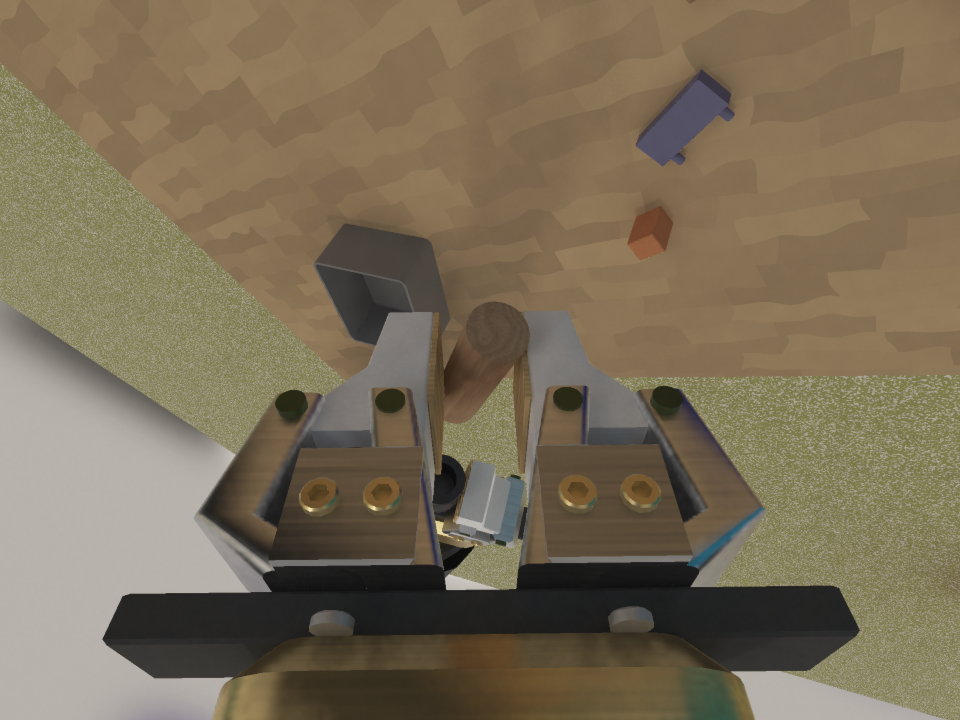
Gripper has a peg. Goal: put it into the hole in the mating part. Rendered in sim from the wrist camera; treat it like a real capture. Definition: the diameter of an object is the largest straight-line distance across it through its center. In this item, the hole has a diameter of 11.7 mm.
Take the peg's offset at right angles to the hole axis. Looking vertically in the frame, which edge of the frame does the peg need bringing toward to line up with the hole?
The bottom edge
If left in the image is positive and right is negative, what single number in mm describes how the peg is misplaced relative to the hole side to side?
-1.2 mm
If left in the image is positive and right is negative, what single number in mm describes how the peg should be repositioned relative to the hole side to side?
+1.2 mm
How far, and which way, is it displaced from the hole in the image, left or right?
1.2 mm right
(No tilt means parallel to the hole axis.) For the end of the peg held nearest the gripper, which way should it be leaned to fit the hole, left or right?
left
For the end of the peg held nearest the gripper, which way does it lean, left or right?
right
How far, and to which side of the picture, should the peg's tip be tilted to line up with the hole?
7° to the right
